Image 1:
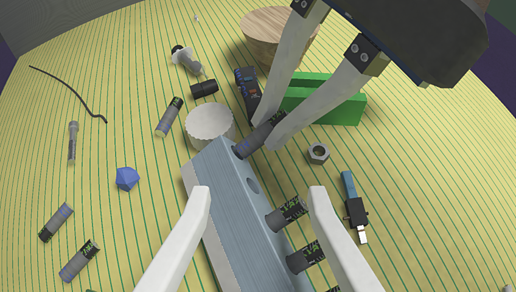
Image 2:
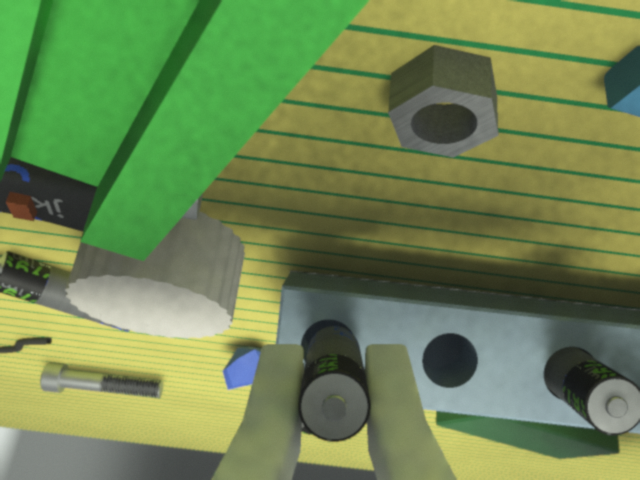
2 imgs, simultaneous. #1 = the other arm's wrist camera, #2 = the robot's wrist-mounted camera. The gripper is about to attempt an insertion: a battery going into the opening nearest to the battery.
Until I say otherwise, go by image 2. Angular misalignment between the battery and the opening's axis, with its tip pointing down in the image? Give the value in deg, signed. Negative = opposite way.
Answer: 1

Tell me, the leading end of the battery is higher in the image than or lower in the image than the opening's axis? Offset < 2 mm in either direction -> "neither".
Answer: neither

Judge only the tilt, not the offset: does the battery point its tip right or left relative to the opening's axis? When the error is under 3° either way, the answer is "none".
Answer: none
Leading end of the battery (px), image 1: (240, 151)
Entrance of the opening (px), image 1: (237, 152)
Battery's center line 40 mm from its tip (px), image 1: (278, 122)
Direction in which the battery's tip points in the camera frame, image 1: [-0.78, 0.59, 0.22]
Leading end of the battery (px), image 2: (334, 351)
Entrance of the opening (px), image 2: (328, 346)
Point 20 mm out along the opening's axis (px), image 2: (327, 365)
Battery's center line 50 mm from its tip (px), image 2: (334, 406)
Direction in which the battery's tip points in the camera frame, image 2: [0.00, -0.03, 1.00]
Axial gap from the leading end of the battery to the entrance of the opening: 3 mm
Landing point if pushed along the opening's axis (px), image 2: (334, 349)
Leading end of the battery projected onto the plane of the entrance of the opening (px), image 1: (237, 154)
